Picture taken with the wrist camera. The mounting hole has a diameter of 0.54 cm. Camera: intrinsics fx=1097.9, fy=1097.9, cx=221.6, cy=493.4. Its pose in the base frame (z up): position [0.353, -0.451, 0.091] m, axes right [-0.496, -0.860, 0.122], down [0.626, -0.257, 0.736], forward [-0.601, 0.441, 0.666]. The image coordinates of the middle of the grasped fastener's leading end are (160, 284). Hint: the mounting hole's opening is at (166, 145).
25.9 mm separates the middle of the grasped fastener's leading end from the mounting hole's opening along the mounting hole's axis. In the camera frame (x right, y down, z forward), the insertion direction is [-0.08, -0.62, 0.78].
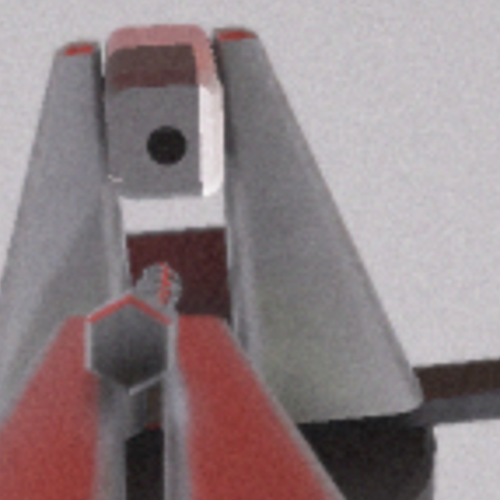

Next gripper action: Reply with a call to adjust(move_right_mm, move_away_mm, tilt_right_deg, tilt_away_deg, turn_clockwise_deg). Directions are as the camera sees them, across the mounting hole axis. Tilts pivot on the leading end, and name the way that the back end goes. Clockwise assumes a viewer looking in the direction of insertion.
adjust(2.2, -6.6, 5, 19, 0)
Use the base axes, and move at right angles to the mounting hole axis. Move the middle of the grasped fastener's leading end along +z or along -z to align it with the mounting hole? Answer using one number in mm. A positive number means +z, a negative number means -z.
-6.4
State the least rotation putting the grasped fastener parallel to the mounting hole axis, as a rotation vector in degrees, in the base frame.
[-11, -16, -3]
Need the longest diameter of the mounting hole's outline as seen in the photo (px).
41 px
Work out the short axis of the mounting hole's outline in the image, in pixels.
39 px
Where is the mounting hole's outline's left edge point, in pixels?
(146, 147)
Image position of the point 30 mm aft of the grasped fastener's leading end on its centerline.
(134, 337)
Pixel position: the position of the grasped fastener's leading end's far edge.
(162, 305)
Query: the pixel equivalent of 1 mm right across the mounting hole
7.6
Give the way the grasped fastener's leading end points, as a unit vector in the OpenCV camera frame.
[0.03, -0.34, 0.94]
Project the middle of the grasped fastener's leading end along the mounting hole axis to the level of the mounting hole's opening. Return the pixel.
(154, 194)
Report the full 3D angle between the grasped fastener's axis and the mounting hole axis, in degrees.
19°
